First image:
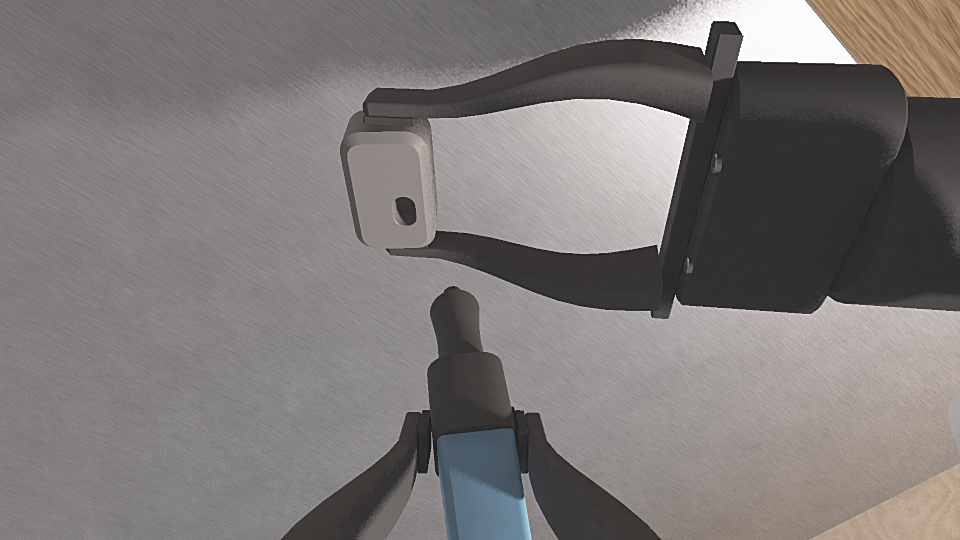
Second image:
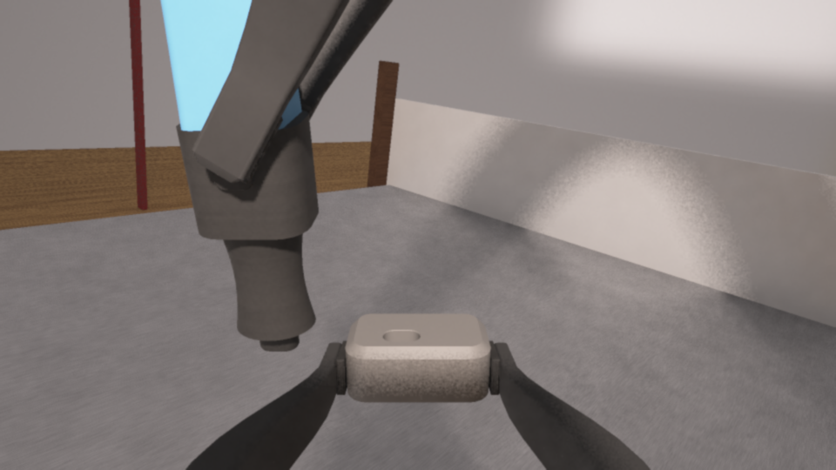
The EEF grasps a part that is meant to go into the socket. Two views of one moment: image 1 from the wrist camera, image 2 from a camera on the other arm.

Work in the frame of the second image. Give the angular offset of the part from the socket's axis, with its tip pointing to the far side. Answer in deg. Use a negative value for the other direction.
7

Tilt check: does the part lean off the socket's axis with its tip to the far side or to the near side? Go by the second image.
Far side

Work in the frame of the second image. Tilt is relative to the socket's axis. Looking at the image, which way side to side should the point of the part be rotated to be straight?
Left

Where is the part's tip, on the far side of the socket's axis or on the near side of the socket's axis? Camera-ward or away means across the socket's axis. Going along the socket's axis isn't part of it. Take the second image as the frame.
Near side

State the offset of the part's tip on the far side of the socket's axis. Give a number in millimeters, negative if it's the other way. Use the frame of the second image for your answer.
-7.8
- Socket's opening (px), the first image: [404, 211]
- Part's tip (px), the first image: [452, 296]
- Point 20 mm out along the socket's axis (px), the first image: [397, 255]
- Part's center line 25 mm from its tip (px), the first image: [461, 355]
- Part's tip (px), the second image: [280, 344]
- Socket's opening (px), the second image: [401, 335]
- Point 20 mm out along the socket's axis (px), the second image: [400, 269]
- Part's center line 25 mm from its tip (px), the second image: [266, 257]
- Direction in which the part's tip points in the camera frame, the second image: [0.01, 0.90, 0.43]
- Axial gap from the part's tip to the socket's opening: 4.5 mm
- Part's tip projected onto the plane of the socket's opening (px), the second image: [281, 360]
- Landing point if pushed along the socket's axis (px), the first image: [452, 287]
